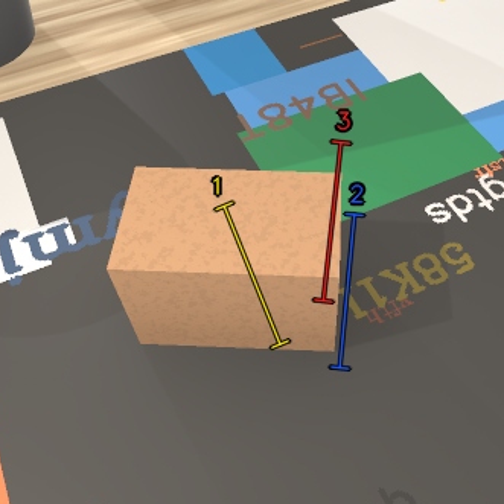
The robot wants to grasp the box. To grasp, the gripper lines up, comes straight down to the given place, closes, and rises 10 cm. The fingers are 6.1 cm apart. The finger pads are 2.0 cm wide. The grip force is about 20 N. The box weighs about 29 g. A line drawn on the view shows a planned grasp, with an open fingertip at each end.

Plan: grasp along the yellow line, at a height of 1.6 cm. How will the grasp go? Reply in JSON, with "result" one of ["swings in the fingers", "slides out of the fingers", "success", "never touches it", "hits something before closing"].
{"result": "success"}
